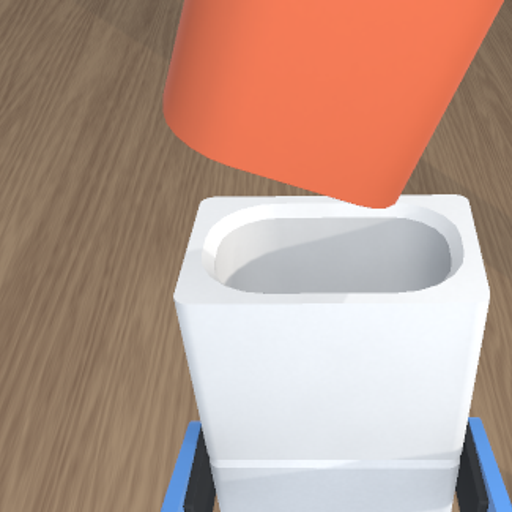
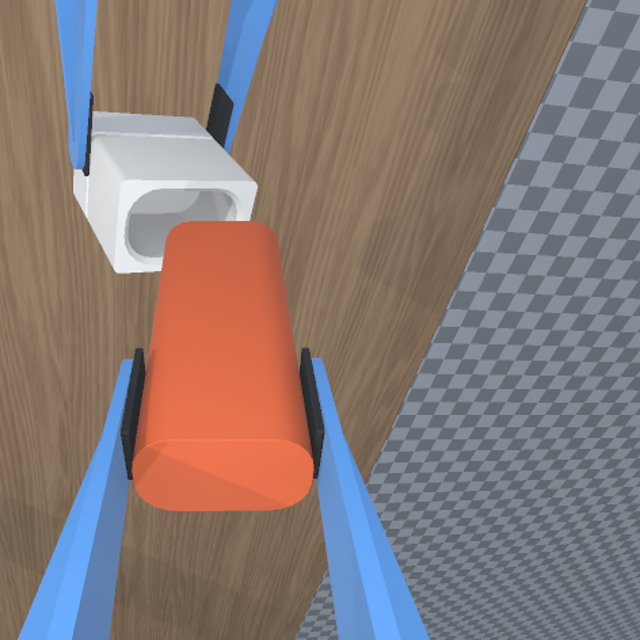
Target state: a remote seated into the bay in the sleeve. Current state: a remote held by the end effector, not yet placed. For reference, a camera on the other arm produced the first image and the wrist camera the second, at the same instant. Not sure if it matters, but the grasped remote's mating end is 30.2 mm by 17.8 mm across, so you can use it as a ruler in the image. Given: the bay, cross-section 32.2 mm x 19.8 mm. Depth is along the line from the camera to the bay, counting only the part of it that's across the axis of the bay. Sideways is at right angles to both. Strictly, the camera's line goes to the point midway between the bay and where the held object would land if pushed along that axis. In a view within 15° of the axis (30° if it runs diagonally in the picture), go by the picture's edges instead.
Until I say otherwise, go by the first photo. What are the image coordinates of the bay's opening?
[332, 244]

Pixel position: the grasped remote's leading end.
[287, 145]

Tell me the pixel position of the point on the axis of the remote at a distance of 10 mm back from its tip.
[318, 63]

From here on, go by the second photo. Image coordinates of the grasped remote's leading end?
[222, 252]

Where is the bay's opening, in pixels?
[186, 227]

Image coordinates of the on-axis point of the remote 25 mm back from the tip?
[222, 302]

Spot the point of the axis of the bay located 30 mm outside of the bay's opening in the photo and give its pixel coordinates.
[229, 288]

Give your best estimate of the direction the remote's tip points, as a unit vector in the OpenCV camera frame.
[-0.02, -0.66, 0.75]

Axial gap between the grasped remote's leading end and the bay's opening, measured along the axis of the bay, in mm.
13 mm

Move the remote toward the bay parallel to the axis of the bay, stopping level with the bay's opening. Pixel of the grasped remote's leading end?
[203, 227]

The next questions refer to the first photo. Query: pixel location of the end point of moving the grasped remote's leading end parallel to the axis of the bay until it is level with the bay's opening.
[293, 244]

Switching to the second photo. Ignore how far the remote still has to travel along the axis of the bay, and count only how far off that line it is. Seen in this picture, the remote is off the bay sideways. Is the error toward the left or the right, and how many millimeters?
Toward the right, 4 mm

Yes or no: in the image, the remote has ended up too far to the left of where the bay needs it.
No

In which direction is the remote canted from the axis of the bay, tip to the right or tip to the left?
right

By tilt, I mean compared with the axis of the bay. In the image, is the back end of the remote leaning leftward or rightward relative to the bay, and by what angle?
Leftward, 17°

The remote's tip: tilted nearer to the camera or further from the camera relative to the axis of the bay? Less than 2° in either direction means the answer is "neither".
further

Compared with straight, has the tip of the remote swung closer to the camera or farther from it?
farther

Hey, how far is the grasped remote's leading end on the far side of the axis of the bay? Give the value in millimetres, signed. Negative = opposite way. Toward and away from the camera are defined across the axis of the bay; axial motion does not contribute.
4

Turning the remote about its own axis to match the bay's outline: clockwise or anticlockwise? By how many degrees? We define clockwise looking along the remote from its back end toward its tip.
11° clockwise

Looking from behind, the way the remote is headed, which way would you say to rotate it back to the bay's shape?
Clockwise.

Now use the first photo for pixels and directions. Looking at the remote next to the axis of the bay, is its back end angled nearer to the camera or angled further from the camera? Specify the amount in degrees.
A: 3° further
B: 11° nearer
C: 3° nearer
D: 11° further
C

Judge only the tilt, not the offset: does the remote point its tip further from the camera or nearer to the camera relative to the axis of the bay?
further

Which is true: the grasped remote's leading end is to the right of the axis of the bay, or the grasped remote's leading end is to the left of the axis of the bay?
left

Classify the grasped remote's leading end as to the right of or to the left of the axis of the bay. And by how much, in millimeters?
5 mm left
